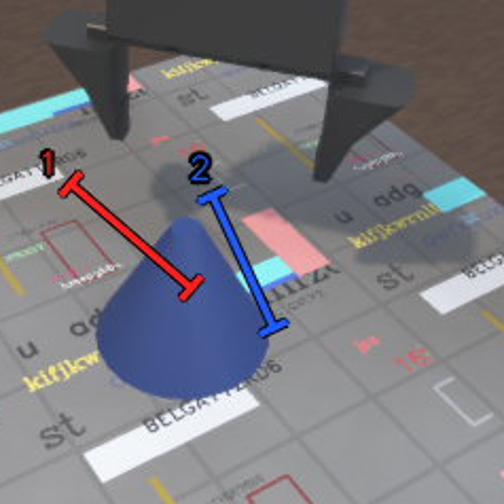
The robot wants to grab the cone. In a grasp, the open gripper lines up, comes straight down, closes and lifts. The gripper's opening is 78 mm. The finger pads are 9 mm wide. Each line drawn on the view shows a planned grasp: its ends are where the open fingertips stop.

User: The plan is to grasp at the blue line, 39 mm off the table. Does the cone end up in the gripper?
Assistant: No
